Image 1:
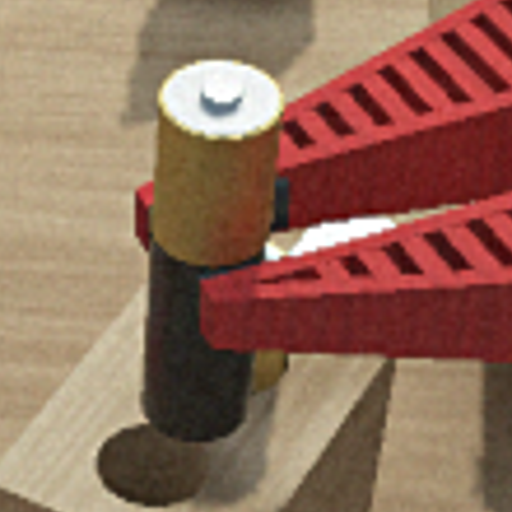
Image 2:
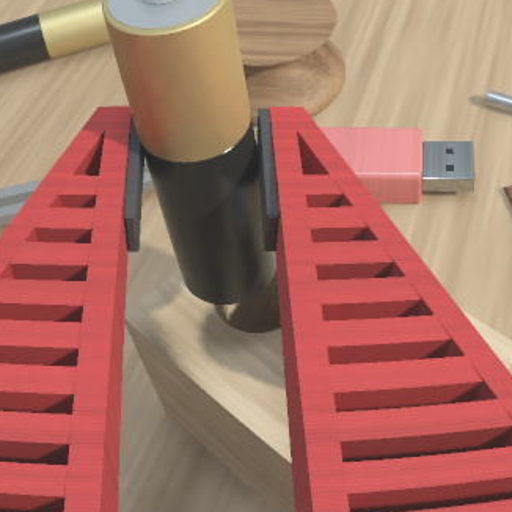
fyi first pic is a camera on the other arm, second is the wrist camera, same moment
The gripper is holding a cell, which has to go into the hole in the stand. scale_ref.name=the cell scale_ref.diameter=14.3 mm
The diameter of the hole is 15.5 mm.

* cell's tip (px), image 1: (195, 404)
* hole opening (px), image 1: (153, 464)
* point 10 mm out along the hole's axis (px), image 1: (156, 412)
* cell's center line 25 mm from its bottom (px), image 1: (207, 261)
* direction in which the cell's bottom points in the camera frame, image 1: [0.00, 0.66, 0.76]
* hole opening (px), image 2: (260, 293)
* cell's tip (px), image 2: (229, 267)
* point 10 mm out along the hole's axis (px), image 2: (252, 257)
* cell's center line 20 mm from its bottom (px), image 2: (207, 177)
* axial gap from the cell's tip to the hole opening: 0.013 m
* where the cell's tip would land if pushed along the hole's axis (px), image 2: (241, 315)
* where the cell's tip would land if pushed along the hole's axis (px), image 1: (188, 474)
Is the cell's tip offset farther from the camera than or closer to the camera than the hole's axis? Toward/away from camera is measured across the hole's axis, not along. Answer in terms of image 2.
closer
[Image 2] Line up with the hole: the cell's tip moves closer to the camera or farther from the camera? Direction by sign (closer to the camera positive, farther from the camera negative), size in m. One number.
-0.003
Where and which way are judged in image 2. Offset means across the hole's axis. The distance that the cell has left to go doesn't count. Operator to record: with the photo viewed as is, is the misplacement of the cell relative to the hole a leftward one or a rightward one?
Leftward
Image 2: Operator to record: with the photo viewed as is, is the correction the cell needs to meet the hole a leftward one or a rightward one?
Rightward
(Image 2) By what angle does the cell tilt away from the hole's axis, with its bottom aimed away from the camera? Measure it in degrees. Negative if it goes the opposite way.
0.0
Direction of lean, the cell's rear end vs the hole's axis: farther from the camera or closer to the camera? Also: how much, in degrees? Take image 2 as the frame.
0.0°
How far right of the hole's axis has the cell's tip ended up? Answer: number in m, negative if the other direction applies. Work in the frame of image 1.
0.005
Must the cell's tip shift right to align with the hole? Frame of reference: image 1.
no
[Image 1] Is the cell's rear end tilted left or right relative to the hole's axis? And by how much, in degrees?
0.0°
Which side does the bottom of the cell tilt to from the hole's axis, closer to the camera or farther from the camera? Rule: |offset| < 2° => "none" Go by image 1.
none
